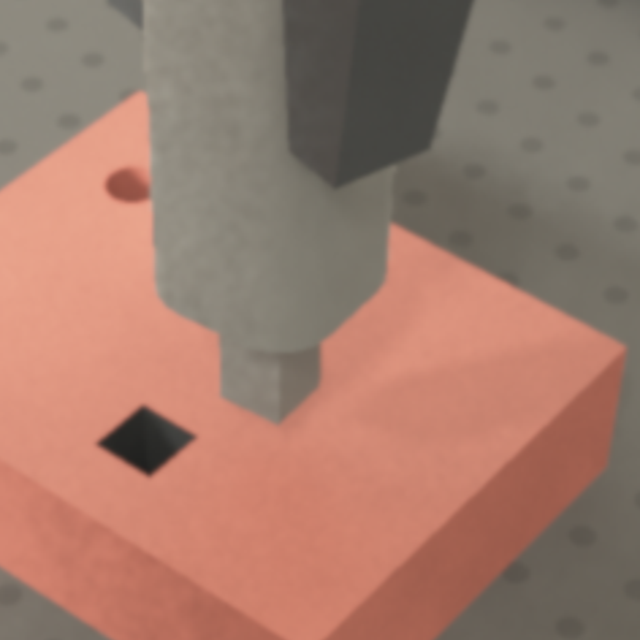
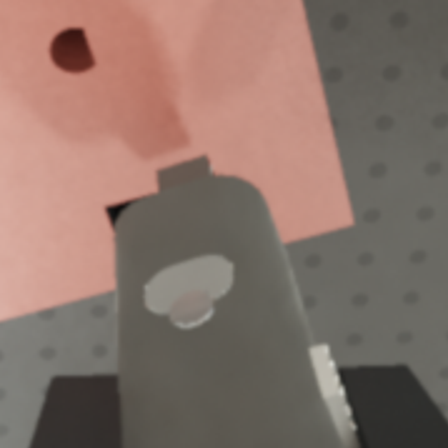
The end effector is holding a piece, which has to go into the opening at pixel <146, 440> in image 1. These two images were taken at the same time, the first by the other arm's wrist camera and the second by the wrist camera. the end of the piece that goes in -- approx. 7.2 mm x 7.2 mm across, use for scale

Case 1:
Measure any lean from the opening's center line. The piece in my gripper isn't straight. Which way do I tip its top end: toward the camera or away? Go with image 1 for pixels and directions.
Toward the camera.
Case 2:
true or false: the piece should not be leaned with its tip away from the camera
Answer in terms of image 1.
false
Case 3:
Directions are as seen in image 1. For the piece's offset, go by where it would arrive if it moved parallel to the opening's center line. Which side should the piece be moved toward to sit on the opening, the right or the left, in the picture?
left
